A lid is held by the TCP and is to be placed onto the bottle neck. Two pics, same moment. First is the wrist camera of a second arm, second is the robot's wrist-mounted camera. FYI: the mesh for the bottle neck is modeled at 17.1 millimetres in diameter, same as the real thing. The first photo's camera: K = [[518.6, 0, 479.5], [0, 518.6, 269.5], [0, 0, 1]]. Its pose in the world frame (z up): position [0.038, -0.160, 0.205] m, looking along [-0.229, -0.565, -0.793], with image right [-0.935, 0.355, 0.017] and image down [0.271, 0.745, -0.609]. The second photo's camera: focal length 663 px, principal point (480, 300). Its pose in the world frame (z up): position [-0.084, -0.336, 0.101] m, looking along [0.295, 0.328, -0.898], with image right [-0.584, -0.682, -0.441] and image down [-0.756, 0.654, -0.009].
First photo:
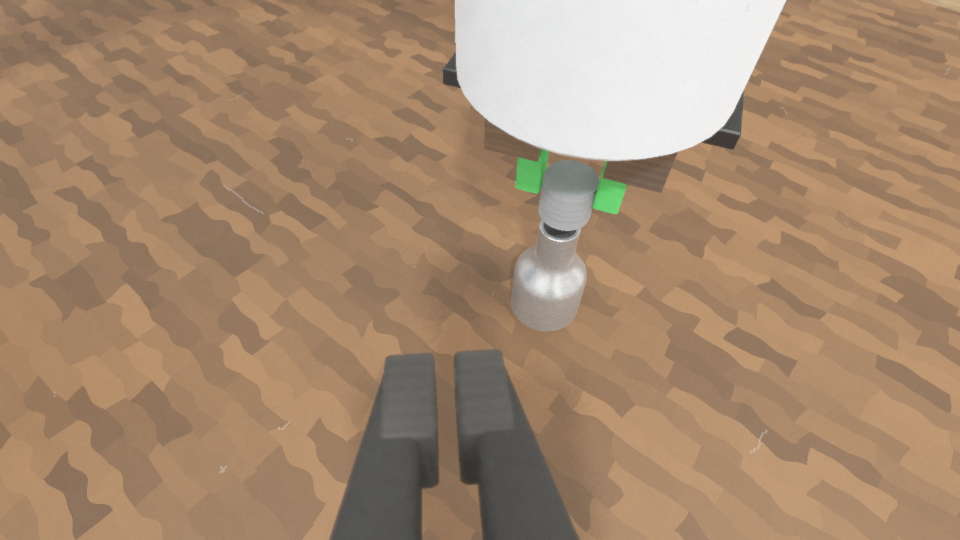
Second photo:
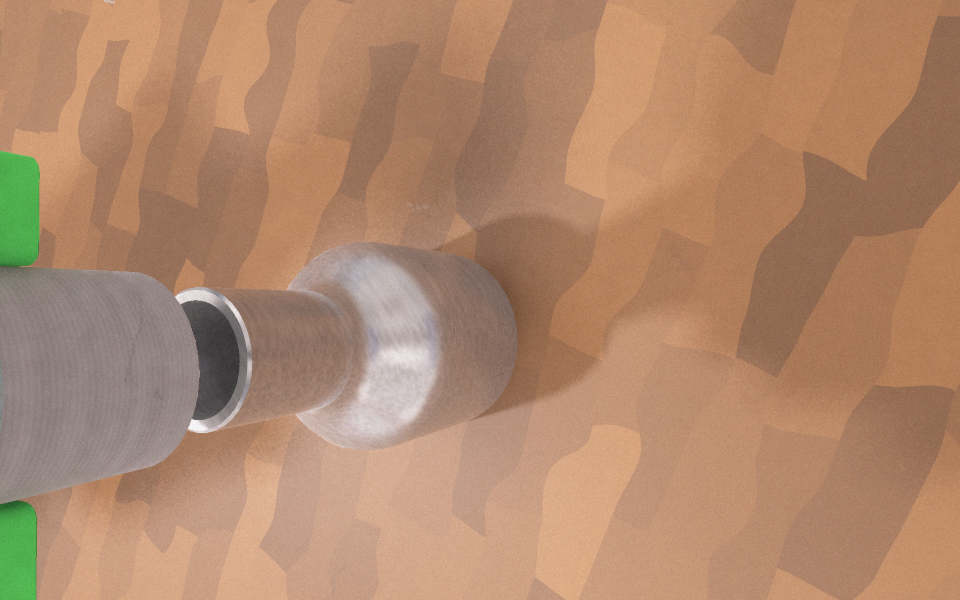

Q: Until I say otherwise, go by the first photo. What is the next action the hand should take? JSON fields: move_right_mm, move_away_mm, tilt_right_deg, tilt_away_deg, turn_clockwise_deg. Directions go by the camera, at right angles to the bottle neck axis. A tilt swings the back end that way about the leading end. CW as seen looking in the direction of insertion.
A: {"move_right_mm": -0.5, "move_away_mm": 0.0, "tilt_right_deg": 0, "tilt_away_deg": 0, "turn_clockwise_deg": 0}
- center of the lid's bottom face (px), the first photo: (564, 212)
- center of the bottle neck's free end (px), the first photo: (560, 225)
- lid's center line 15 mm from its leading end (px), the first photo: (570, 184)
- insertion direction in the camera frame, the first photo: [-0.02, 0.61, 0.79]
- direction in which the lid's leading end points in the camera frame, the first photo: [-0.02, 0.61, 0.79]
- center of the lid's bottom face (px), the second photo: (131, 369)
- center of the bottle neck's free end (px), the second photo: (195, 360)
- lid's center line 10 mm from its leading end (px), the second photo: (32, 379)
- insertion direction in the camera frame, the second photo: [0.44, 0.01, 0.90]
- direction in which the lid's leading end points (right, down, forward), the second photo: [0.44, 0.00, 0.90]
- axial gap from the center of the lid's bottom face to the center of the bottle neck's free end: 8.2 mm
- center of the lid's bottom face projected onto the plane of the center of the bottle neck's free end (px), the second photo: (195, 363)
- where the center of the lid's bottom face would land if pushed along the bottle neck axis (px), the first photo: (561, 225)
